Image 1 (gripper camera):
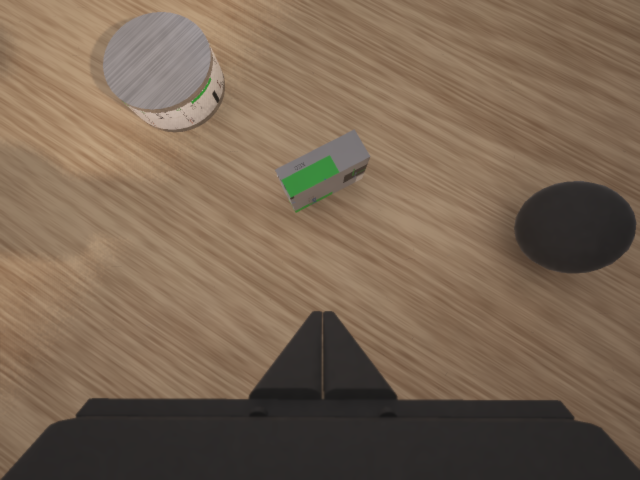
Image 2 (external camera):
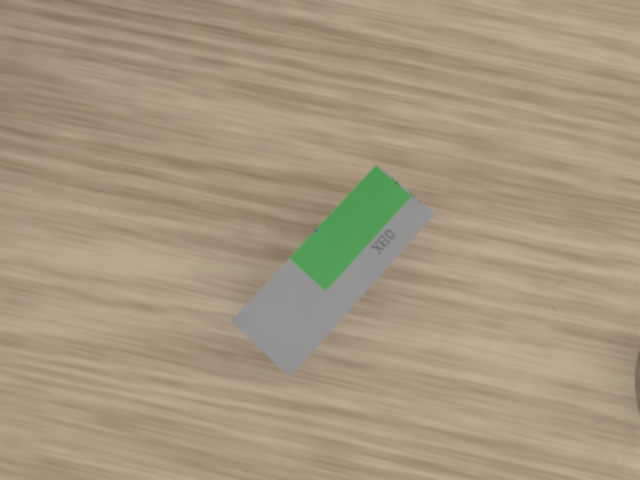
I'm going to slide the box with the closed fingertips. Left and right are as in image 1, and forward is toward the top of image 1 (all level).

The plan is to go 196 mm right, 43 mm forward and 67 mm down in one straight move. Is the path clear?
No.
